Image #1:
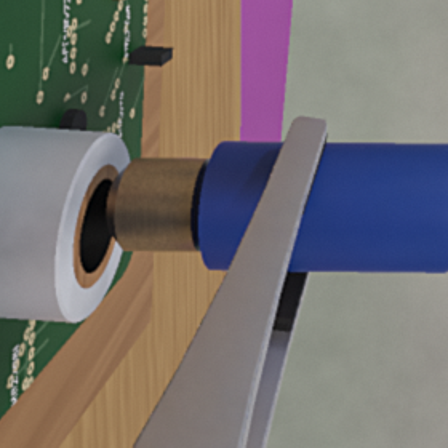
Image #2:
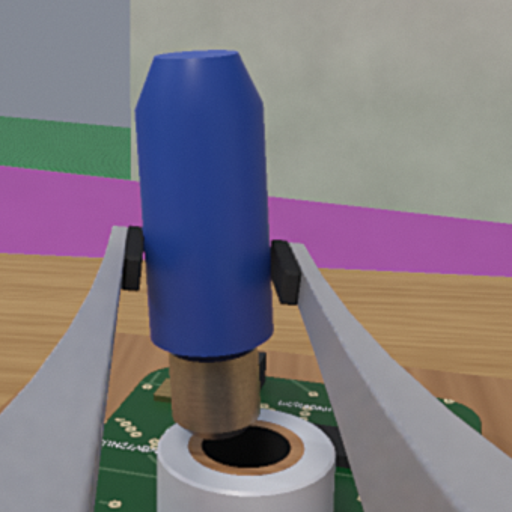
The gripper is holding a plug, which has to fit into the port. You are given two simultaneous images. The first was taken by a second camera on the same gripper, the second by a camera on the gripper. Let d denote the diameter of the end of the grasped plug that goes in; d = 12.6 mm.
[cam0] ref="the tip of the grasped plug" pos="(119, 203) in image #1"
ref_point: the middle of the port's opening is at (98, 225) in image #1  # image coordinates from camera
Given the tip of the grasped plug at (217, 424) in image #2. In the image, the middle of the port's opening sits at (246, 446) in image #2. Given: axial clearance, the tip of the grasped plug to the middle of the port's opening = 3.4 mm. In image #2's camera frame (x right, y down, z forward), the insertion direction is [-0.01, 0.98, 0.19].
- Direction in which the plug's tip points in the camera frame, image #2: [0.05, 0.98, 0.18]
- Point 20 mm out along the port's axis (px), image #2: (248, 314)

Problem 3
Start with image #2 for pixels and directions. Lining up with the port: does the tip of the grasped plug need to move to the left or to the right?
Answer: Right

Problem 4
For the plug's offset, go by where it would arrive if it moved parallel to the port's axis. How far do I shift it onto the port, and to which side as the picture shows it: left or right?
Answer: 4.2 mm to the right

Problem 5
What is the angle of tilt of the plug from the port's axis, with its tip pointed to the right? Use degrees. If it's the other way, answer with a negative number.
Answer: 4
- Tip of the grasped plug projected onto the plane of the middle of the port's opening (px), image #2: (217, 446)
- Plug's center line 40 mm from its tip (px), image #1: (403, 206)
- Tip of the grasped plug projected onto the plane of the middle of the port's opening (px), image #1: (95, 202)
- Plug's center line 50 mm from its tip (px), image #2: (197, 77)
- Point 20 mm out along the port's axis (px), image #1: (239, 234)
